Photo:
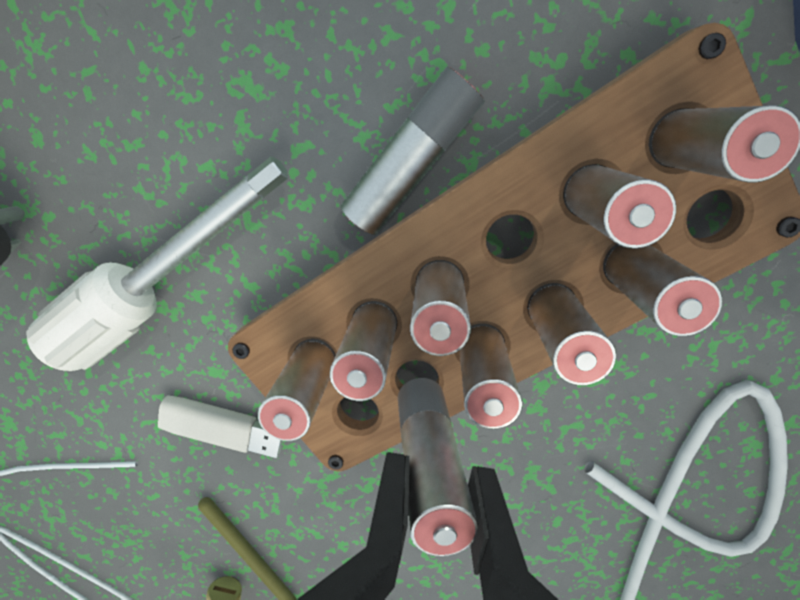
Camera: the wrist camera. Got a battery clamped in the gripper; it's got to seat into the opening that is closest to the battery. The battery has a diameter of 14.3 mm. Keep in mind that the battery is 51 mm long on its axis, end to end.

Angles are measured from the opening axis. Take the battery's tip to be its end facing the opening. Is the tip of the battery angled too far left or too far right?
Too far left
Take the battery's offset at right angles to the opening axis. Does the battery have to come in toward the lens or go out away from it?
out
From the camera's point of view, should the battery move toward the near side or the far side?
Toward the far side.
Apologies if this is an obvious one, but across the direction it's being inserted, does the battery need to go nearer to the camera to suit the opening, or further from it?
further
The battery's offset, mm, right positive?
1.6 mm
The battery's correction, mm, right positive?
-1.6 mm
